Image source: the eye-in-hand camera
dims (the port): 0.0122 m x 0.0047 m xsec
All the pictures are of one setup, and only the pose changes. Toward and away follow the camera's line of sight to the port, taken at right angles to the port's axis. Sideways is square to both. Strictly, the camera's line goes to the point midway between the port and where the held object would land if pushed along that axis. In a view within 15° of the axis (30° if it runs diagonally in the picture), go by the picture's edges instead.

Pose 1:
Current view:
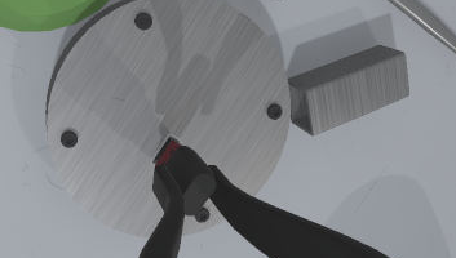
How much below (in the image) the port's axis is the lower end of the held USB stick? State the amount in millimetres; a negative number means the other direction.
0.0
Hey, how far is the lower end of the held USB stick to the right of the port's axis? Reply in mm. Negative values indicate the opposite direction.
0.0
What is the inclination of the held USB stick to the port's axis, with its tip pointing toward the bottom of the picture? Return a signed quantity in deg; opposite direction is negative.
0
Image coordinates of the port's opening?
(165, 151)
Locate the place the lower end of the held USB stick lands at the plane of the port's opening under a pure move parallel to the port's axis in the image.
(165, 151)

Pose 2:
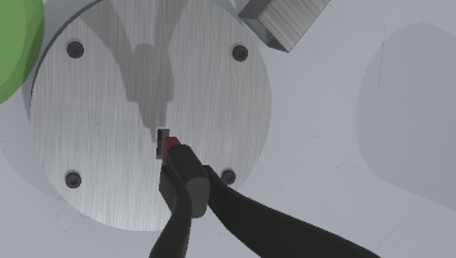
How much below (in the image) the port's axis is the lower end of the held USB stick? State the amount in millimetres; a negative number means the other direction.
0.0
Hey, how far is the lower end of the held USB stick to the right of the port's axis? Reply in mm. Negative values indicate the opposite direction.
0.0
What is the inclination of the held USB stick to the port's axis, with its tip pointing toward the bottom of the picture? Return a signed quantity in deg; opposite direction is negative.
-6
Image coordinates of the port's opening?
(162, 144)
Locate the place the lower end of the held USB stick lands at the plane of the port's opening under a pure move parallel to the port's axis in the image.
(162, 144)

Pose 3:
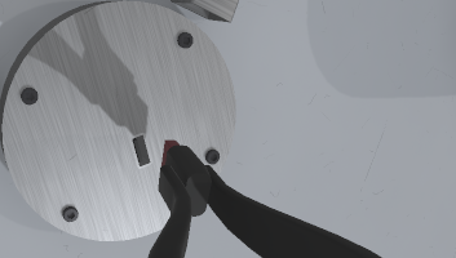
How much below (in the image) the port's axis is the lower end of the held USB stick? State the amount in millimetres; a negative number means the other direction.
-2.2
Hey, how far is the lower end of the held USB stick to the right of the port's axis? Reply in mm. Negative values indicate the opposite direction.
+5.5
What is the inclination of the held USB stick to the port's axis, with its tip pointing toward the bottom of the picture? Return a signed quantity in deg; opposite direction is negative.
-3
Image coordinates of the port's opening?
(141, 150)
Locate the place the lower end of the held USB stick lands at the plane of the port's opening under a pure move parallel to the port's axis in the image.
(154, 144)

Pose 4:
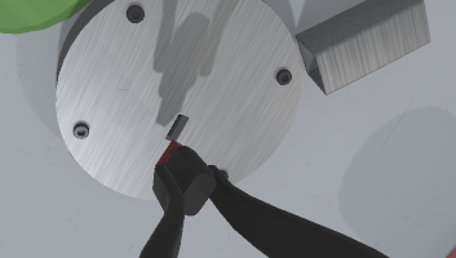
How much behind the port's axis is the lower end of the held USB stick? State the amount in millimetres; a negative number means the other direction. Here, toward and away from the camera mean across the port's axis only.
+2.0
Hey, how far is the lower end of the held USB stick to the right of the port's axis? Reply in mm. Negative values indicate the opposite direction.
-6.3
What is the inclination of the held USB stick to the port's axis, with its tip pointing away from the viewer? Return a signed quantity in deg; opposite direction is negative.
+13
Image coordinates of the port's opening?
(177, 128)
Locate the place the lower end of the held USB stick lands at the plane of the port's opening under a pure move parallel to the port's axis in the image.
(163, 137)

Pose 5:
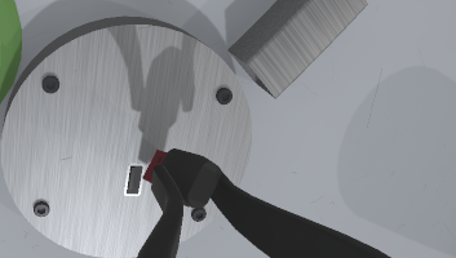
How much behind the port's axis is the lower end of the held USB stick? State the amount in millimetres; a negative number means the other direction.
-4.3
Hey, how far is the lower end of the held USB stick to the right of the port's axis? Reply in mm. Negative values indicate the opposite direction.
+8.7
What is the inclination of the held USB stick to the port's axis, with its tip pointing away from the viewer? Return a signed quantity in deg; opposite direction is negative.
+10
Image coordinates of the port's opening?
(134, 180)
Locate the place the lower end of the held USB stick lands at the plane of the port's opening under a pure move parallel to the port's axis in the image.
(151, 161)
